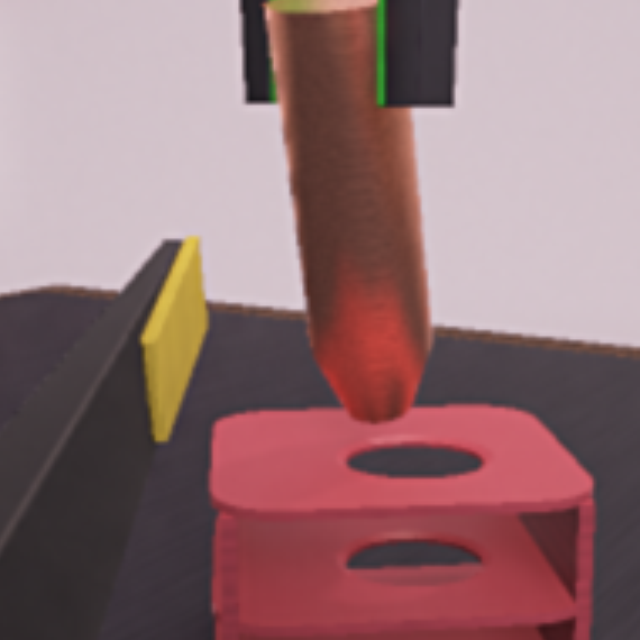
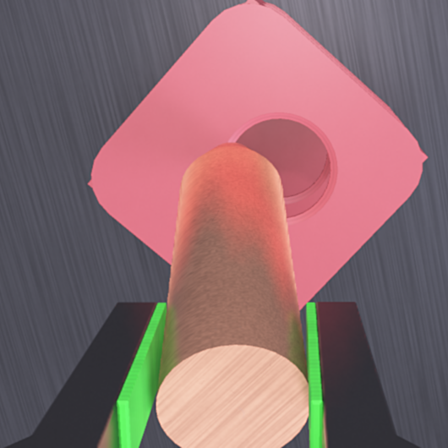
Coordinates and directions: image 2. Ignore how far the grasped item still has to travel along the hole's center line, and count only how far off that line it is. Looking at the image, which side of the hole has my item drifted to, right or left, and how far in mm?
Left, 13 mm
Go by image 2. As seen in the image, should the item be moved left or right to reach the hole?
Right
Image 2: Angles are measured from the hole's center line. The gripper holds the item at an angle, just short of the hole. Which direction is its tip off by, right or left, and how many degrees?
Left, 4 degrees
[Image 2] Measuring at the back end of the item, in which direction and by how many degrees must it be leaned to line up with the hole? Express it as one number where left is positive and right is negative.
+4°
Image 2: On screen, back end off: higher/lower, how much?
Lower, 14°
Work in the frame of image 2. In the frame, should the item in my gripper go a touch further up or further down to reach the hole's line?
down
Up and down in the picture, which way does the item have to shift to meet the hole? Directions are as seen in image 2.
Down
